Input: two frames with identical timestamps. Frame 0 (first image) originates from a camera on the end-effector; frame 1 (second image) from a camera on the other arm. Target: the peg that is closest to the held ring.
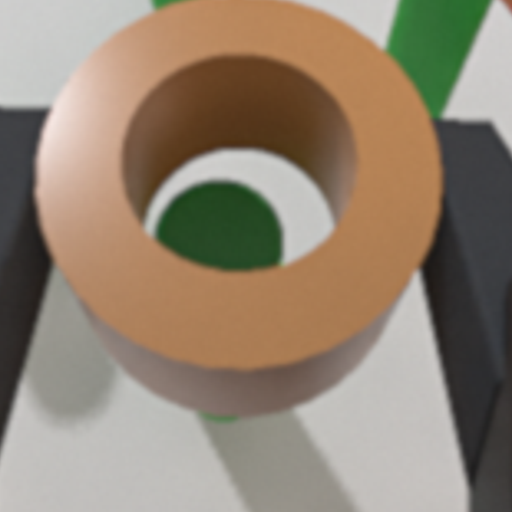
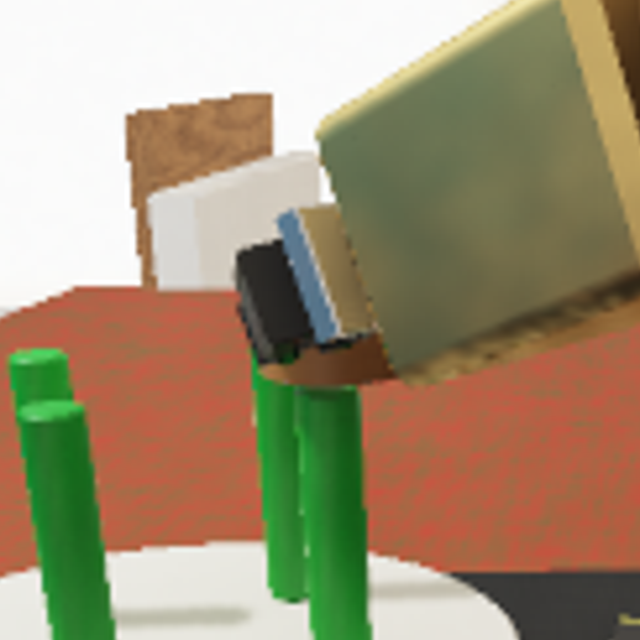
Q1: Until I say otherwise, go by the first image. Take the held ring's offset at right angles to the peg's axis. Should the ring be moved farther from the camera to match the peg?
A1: Yes
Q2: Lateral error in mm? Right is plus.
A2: 2.2 mm
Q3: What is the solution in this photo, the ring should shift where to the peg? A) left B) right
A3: A
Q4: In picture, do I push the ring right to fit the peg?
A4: No
